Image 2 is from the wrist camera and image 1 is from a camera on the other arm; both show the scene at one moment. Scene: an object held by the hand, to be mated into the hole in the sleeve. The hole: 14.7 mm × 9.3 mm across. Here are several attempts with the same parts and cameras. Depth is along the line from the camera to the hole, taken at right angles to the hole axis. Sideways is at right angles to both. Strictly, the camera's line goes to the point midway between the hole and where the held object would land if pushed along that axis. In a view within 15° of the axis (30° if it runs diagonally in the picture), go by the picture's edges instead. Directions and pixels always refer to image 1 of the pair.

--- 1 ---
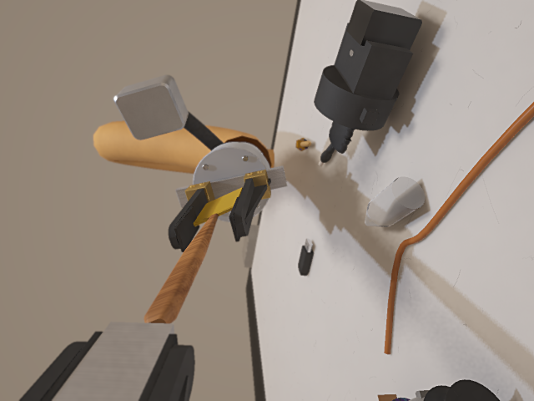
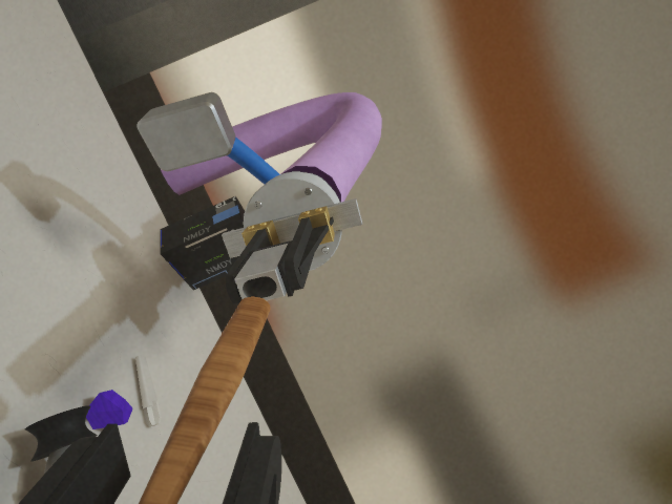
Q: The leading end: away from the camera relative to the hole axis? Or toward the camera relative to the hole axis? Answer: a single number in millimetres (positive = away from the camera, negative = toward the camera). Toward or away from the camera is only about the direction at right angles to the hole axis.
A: +2
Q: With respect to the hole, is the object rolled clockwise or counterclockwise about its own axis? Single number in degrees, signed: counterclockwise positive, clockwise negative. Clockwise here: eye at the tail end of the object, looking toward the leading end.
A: -26

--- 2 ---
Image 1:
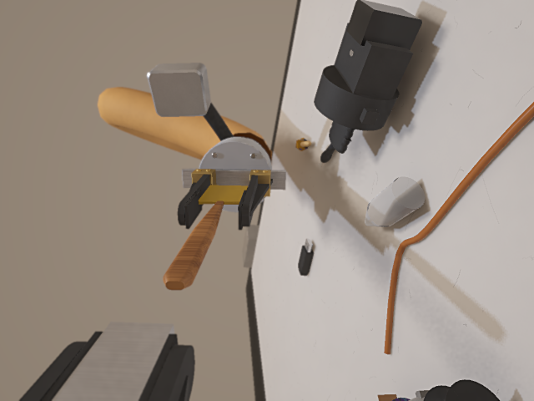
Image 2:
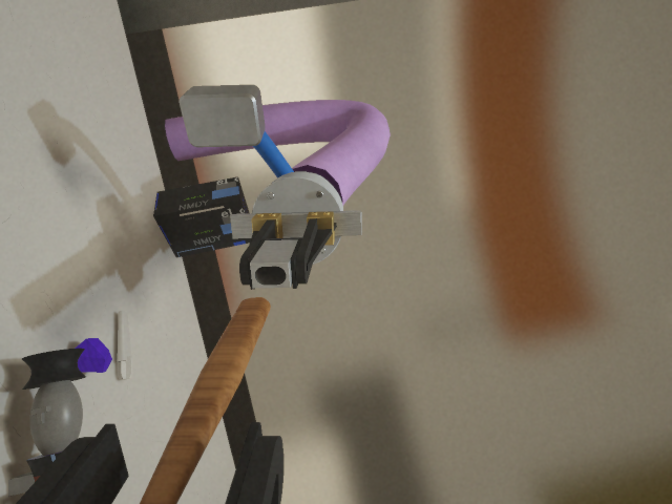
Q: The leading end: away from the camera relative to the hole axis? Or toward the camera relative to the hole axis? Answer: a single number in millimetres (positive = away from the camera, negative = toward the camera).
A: 0
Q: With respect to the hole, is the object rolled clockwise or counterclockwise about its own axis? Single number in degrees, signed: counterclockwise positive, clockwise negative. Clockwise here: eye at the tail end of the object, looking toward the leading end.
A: 0

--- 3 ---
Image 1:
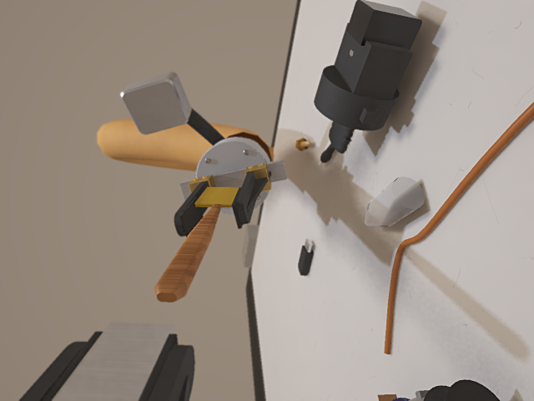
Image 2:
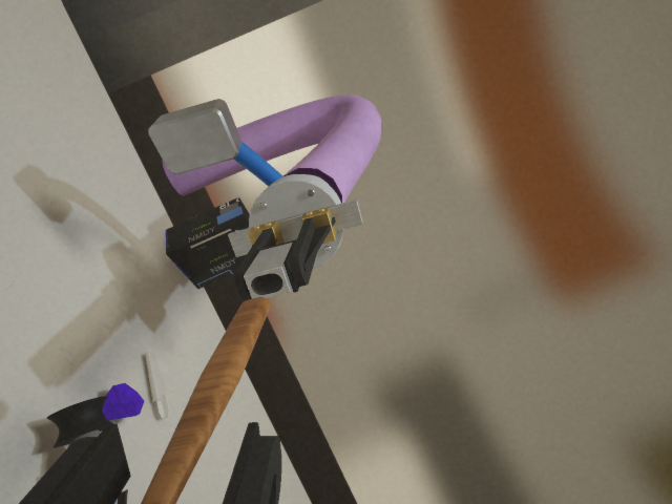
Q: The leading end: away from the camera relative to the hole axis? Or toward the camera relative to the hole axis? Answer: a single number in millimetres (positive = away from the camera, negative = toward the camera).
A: 0
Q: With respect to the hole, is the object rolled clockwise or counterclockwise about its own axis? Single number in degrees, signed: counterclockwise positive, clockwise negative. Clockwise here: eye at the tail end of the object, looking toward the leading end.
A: 0

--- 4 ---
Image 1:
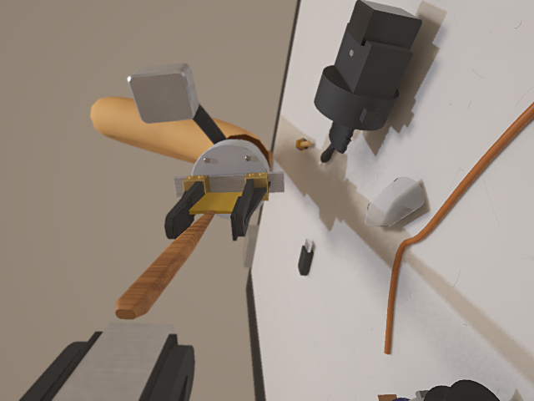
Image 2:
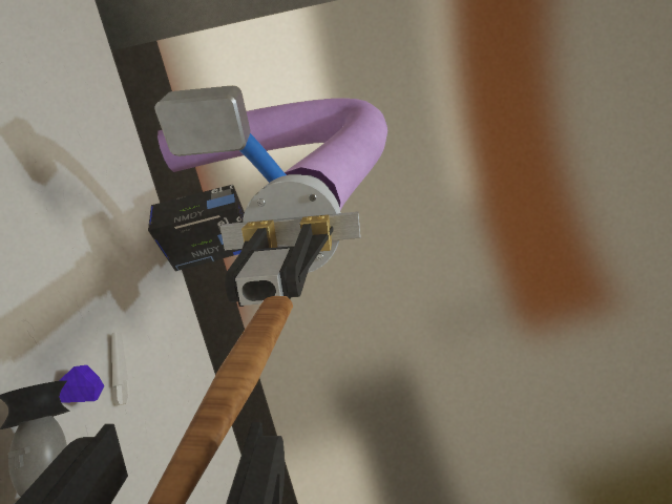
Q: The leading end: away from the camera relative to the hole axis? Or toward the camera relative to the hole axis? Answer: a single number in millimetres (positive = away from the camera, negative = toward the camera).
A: +6
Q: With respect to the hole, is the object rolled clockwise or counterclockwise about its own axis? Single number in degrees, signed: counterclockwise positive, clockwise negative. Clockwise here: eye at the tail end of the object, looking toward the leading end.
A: -4

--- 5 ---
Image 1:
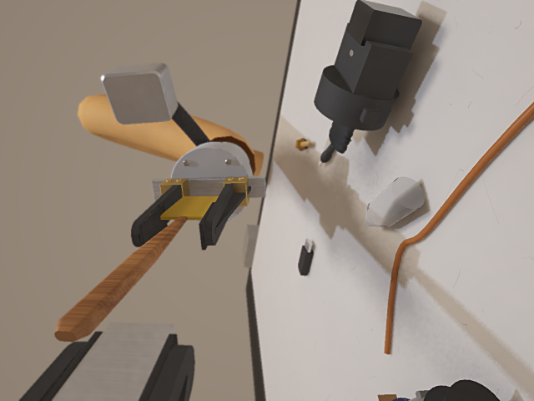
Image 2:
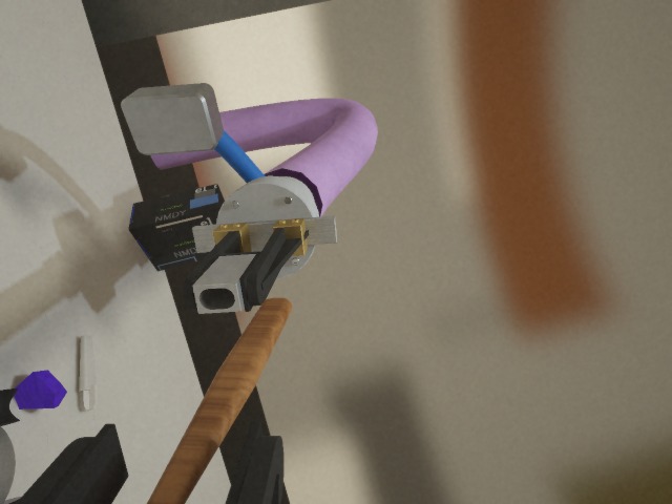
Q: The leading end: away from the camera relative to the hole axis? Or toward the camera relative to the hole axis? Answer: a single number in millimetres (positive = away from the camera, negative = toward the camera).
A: +17
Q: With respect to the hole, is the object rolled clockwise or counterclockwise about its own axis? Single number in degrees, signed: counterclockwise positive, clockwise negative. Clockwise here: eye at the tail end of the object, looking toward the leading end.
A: -3
